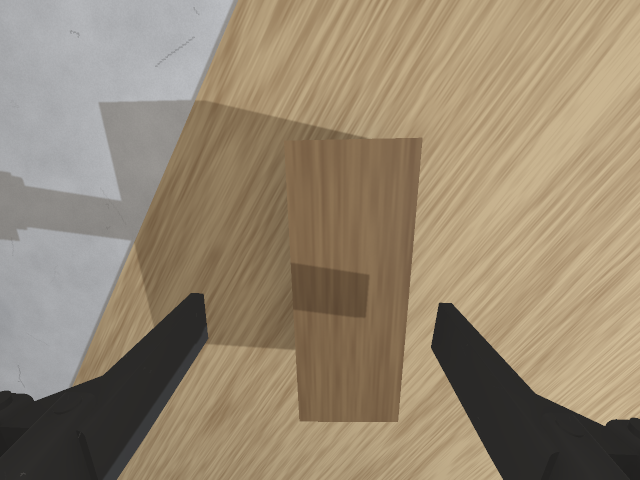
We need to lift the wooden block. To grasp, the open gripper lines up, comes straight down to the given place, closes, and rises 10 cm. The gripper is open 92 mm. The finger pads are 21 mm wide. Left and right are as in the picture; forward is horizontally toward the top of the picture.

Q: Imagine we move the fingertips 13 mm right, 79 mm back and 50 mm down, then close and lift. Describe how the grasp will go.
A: It's held firmly, and lifts cleanly.

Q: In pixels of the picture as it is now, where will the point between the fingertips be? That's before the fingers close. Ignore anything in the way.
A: [341, 381]
